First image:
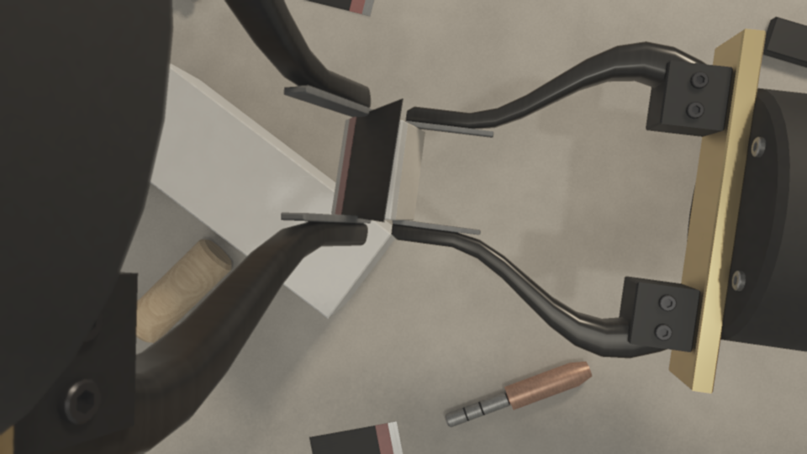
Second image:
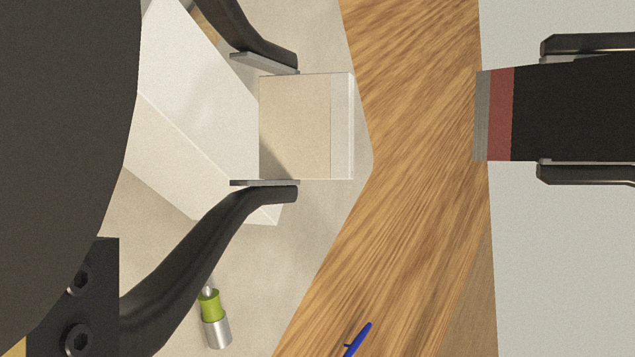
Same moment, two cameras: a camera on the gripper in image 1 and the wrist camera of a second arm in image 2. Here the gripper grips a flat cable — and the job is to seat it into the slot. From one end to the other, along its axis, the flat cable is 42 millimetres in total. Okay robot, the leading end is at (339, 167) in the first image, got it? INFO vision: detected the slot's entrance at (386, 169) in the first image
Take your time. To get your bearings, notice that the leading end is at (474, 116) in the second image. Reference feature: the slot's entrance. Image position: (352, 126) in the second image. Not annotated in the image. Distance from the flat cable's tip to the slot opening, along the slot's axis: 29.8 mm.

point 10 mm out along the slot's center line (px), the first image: (374, 166)
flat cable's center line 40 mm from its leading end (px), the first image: (390, 160)
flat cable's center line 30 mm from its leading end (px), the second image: (603, 108)
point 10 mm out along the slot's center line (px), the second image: (392, 125)
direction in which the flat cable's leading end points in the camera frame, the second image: [-0.66, -0.03, 0.75]
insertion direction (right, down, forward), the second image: [-0.97, 0.00, 0.24]
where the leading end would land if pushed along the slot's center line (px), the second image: (353, 119)
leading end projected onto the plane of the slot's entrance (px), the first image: (379, 175)

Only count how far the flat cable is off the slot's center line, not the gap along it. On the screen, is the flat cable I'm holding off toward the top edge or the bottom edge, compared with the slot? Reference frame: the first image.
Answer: bottom

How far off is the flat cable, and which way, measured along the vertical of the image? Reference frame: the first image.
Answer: 2.1 mm toward the bottom

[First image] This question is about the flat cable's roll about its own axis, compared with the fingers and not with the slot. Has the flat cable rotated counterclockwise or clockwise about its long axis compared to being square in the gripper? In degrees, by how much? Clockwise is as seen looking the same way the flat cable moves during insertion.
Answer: clockwise, 6.9°

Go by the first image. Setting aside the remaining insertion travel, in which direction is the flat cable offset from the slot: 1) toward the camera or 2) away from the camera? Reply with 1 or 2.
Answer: 2

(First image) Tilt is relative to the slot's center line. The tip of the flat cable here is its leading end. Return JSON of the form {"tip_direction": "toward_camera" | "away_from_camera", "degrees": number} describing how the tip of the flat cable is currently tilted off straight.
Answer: {"tip_direction": "away_from_camera", "degrees": 34.2}

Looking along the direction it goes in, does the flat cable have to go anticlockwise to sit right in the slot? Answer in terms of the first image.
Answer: Yes

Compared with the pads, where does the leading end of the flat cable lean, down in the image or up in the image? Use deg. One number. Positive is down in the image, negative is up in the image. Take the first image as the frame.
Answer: -2.8
